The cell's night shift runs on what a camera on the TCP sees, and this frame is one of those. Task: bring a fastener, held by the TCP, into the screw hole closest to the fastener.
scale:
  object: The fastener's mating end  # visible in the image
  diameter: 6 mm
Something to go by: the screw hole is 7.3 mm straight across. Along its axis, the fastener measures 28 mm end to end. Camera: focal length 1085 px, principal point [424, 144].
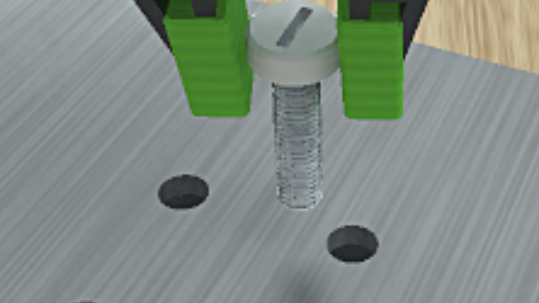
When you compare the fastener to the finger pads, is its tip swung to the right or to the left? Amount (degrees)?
2° left
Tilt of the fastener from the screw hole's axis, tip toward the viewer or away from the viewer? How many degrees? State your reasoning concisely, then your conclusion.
If it were straight, the fastener would be seen about 46° from end-on
It's seen about 43° from end-on
Its back end leans 46 - 43 = 3° toward the viewer, so its tip points away from the viewer
=> 3° away
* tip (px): [299, 196]
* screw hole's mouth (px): [352, 243]
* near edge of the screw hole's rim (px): [352, 263]
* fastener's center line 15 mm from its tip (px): [297, 112]
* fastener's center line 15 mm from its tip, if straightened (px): [298, 109]
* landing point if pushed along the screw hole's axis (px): [300, 241]
